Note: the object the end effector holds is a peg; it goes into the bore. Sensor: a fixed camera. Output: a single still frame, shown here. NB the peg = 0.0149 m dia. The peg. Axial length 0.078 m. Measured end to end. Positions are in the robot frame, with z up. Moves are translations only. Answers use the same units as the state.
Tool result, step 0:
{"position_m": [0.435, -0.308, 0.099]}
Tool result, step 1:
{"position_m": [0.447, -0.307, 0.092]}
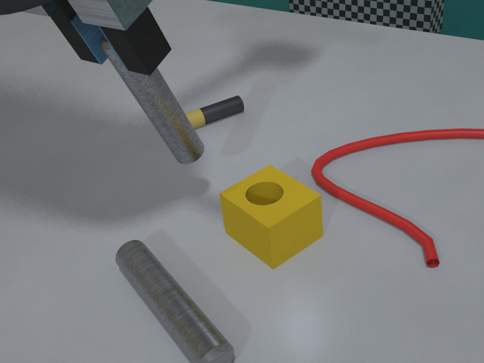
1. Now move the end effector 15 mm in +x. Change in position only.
[0.015, 0.000, 0.000]
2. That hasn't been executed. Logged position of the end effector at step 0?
[0.435, -0.308, 0.099]
